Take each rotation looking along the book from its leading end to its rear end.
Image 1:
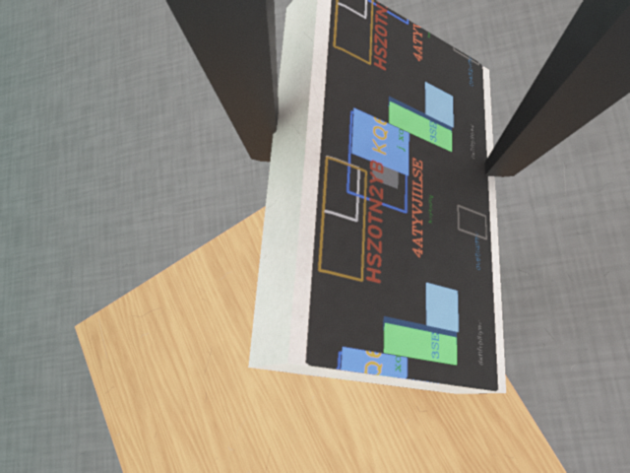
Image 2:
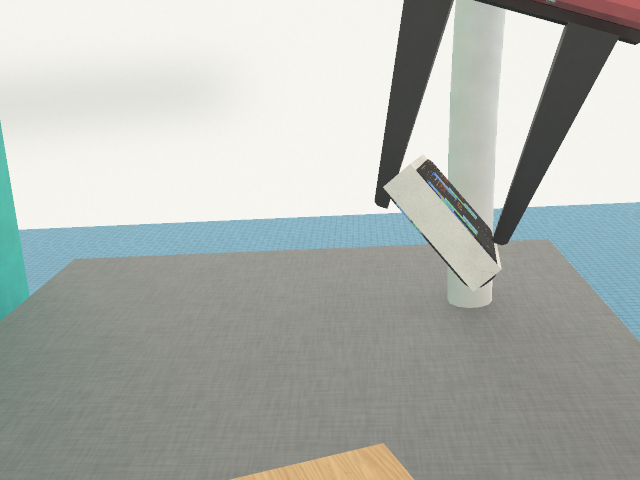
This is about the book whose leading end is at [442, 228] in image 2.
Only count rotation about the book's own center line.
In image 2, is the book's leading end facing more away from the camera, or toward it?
Toward

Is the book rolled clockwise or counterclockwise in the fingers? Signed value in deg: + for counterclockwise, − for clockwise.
-31.8

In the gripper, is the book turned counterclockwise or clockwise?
Clockwise
